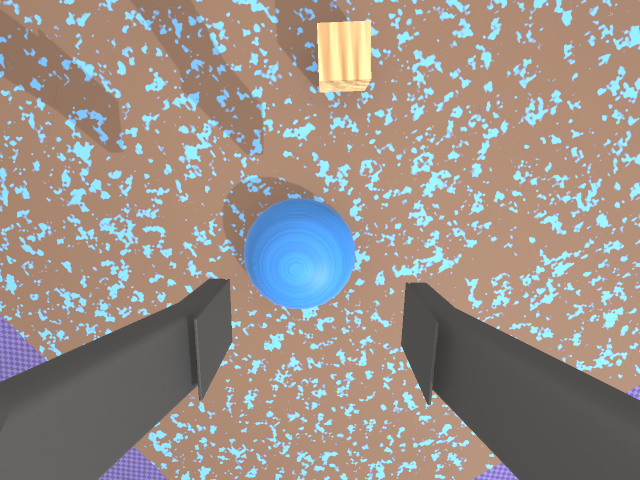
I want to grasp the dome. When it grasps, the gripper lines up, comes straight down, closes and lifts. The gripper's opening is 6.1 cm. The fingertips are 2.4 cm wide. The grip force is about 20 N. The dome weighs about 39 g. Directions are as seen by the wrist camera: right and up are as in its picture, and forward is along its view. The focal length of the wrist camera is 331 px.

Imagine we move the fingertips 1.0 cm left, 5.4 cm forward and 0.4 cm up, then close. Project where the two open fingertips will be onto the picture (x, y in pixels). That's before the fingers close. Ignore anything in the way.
(238, 281) and (356, 283)

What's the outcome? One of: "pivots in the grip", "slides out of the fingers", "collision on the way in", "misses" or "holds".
slides out of the fingers

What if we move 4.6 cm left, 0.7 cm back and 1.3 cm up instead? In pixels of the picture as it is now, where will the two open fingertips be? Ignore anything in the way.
(87, 277) and (271, 281)

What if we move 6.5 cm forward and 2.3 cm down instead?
(262, 327) and (373, 329)
